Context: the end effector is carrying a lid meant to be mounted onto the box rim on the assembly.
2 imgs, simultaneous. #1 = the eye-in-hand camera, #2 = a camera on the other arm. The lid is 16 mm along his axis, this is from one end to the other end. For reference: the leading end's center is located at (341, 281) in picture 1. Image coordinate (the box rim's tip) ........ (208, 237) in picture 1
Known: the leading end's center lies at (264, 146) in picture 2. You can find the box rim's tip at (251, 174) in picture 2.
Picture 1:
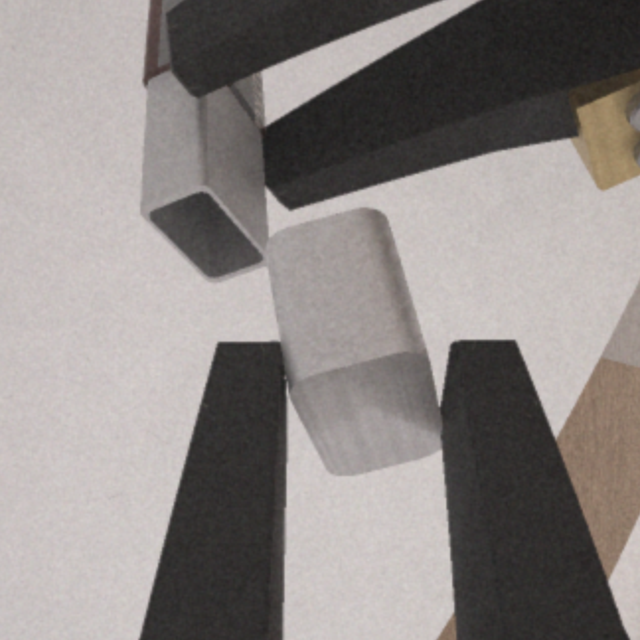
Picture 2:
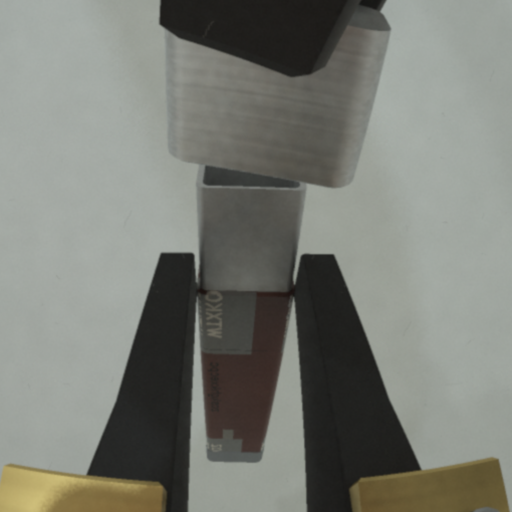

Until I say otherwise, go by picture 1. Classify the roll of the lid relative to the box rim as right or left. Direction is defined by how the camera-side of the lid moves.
right

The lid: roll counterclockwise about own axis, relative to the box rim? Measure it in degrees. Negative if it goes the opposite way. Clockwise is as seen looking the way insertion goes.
-11

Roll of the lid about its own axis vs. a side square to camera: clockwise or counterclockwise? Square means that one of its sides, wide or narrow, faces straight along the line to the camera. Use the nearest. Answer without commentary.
counterclockwise
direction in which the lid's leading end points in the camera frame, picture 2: [-0.04, 0.69, 0.72]
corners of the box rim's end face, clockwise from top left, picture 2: (199, 160), (300, 163), (308, 190), (195, 187)

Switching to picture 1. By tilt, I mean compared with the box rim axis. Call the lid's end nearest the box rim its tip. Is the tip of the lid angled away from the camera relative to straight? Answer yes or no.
yes

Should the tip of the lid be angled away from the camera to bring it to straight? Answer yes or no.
no
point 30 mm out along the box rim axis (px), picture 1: (216, 491)
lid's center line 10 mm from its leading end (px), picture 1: (361, 365)

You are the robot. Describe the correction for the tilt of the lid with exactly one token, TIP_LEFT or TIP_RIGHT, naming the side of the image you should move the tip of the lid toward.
TIP_RIGHT

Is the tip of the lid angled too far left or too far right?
Too far left

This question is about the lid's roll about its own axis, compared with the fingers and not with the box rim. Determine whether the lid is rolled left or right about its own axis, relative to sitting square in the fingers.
left
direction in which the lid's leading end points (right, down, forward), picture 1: [-0.16, -0.80, 0.58]
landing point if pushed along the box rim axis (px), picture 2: (258, 233)
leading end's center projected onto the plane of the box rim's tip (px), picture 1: (328, 189)

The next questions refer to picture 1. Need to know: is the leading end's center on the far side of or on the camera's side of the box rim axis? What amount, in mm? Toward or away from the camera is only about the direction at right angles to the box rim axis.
6.6 mm to the camera's side

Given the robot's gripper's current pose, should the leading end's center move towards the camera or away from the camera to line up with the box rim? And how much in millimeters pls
6.6 mm away

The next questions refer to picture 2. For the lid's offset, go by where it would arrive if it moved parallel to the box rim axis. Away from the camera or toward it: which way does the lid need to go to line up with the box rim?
away
